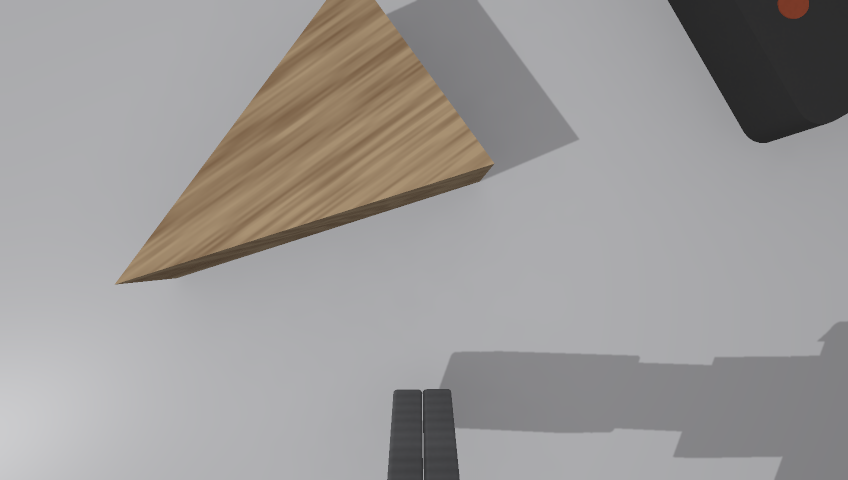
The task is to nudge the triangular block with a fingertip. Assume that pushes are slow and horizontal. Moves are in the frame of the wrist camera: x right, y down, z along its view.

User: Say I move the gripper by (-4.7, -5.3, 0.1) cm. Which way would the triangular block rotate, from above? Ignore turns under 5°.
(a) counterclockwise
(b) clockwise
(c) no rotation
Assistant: b

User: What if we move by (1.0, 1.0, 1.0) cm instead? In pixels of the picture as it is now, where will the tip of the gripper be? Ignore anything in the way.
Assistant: (461, 443)

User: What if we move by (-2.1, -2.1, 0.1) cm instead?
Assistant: (334, 328)

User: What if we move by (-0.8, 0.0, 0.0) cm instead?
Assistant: (389, 418)
